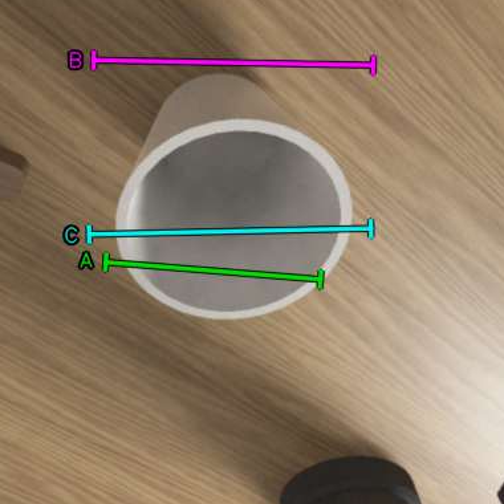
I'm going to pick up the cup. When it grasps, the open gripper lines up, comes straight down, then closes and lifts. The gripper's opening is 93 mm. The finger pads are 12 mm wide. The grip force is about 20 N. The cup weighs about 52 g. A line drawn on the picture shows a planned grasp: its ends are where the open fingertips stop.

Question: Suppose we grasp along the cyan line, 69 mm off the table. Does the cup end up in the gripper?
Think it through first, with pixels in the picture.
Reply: Open fingertips: (89, 234) and (370, 228)
Way in: clear.
The fingers overlap it by 4 mm from their tips.
Width at the pads: 73 mm
Once gripped, the pads press on it head-on.
Weight: about 52 g
Center of mass: (223, 173), 3 mm horizontally from the middle of where it's gripped
The pads can hold that.
Answer: Yes
